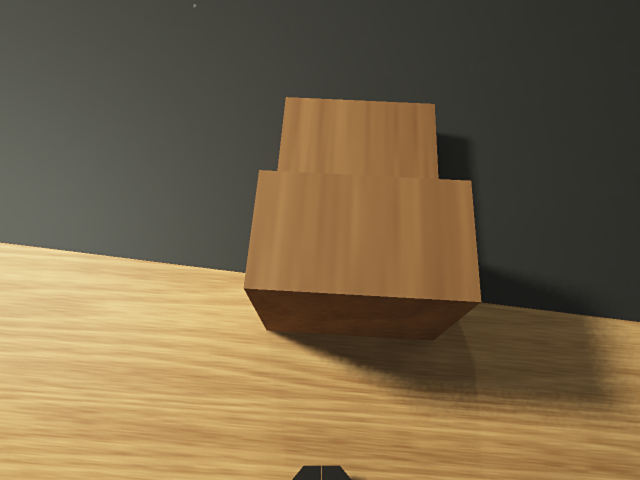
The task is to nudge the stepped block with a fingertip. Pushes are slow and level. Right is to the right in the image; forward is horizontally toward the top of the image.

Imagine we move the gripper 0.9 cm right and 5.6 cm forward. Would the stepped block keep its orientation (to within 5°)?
Yes.
